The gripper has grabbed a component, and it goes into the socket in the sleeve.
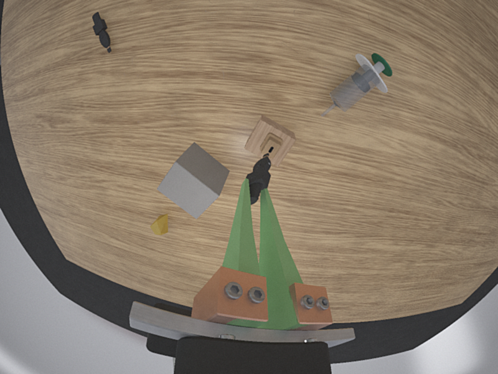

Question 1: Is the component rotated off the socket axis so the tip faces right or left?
right
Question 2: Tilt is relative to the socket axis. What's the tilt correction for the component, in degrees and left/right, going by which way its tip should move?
7° left
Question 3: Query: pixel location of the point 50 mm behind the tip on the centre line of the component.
[254, 188]
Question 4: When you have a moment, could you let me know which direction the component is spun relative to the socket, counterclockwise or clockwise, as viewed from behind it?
Clockwise
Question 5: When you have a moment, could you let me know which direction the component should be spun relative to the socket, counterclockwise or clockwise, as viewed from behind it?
Counterclockwise
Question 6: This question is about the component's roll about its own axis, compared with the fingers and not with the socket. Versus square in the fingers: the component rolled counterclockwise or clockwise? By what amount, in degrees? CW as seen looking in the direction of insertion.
Unclear from this view: probably between 39 deg clockwise and 1 deg counterclockwise. I'd look again from closer, or from another side.
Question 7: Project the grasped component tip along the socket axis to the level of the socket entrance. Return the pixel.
[267, 149]
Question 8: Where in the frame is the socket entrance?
[271, 149]
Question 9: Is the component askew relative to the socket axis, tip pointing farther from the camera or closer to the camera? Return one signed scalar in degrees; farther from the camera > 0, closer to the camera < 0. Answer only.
-4
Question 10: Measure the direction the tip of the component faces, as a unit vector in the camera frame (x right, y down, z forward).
[0.23, -0.57, 0.79]
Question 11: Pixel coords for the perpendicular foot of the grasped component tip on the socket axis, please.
[270, 154]
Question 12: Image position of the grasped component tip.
[266, 154]
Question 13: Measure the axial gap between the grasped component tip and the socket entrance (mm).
12.0 mm
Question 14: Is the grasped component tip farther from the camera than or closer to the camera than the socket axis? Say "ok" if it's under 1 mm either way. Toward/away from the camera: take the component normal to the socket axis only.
ok
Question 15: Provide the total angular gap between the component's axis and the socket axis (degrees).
8 deg
